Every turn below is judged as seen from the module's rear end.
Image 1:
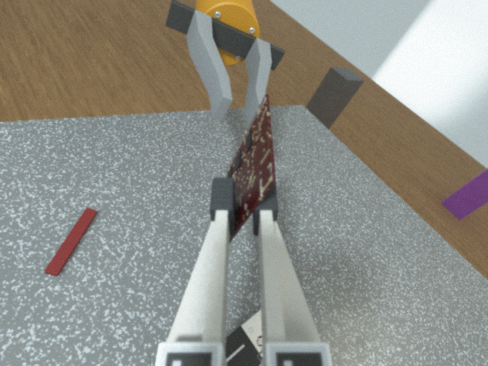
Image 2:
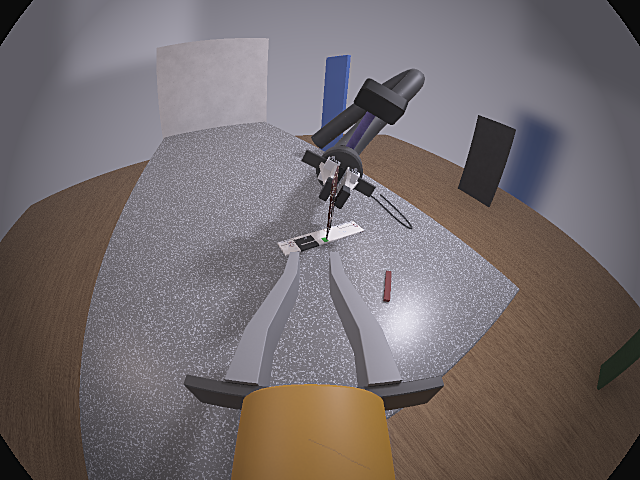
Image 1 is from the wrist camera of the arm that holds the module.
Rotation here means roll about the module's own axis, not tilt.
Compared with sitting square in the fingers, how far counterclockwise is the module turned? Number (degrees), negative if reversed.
-22
